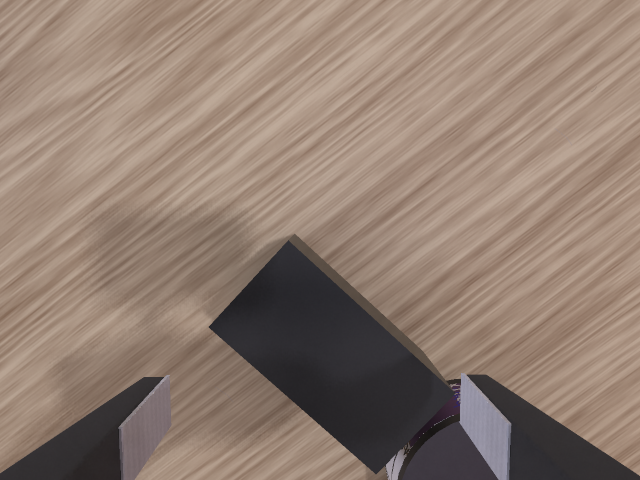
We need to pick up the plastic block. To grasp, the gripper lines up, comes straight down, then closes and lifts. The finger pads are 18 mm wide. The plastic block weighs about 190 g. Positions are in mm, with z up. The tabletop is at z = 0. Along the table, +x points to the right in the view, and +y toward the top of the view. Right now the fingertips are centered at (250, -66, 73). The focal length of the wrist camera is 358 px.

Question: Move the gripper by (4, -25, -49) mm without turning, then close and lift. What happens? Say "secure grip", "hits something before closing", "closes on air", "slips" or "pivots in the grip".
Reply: hits something before closing

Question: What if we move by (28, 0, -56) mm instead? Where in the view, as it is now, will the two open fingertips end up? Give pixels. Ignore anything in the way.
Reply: (274, 340) and (471, 339)

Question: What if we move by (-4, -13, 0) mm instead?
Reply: (161, 436) and (448, 433)

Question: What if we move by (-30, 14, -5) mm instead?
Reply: (88, 353) and (369, 351)

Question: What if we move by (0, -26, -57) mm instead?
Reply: (218, 391) and (412, 389)

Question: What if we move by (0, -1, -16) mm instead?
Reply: (187, 380) and (443, 378)

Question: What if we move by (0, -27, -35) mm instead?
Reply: (204, 416) and (426, 414)
